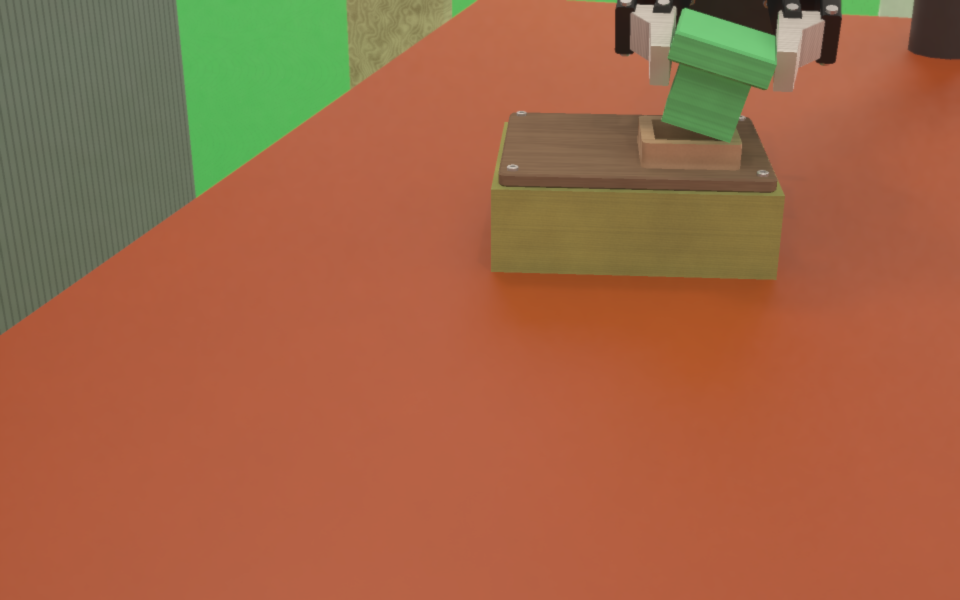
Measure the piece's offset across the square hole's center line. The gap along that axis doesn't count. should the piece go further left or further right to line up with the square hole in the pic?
further left
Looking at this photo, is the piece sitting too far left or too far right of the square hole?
It's sitting too far right.
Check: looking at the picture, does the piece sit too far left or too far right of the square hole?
Too far right
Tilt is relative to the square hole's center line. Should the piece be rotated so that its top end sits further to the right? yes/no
no
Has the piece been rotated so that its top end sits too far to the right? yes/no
yes
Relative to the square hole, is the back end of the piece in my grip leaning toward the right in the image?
Yes
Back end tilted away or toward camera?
toward
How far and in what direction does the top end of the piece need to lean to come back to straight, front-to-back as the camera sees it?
3° away from the camera
